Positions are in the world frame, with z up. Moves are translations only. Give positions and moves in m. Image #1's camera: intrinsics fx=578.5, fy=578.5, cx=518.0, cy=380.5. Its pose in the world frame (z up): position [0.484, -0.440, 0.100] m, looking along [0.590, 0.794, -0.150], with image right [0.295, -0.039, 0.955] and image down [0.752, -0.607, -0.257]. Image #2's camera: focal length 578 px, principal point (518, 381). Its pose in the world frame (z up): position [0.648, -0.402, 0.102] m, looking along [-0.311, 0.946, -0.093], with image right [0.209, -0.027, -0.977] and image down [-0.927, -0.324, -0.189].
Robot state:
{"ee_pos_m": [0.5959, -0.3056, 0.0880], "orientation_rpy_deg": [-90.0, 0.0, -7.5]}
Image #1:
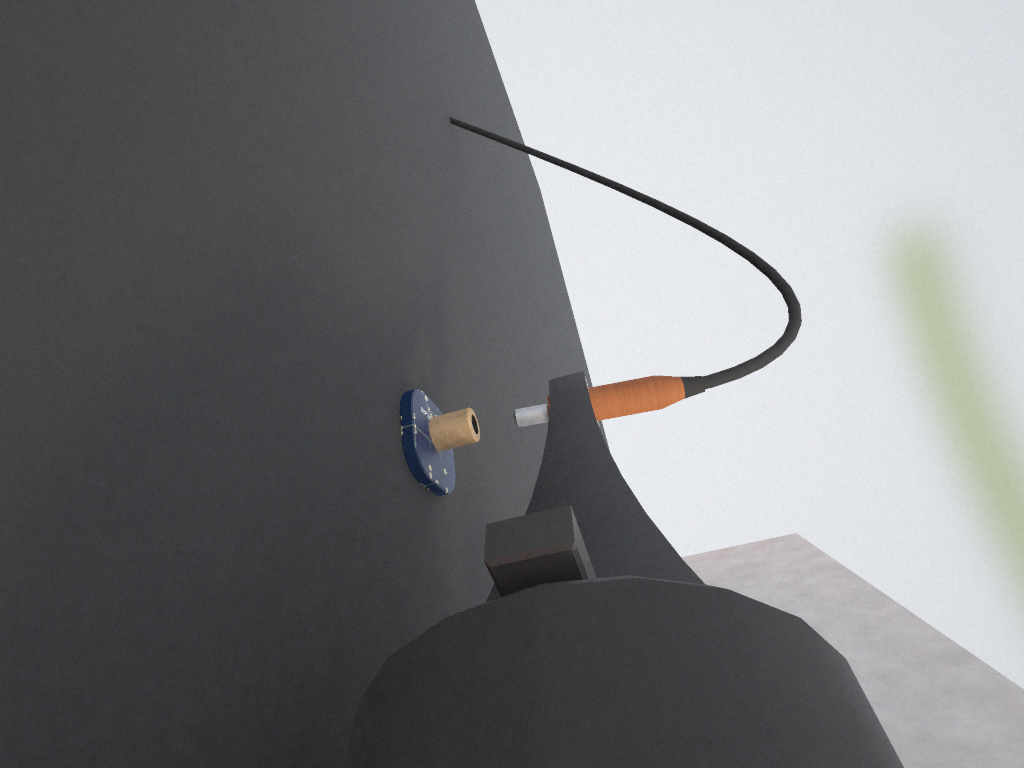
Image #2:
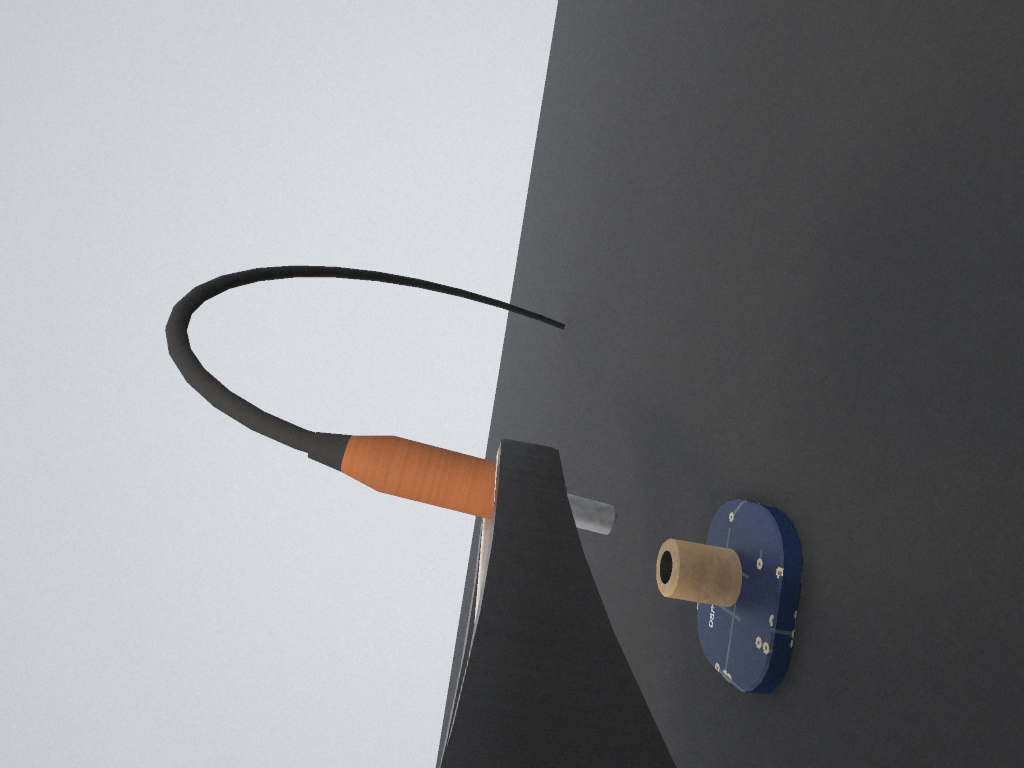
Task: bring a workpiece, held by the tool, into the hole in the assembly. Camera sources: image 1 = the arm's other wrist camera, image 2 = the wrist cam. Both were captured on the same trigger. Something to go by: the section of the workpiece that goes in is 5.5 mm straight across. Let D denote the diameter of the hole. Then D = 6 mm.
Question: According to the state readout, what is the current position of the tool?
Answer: [0.5959, -0.3056, 0.0880]
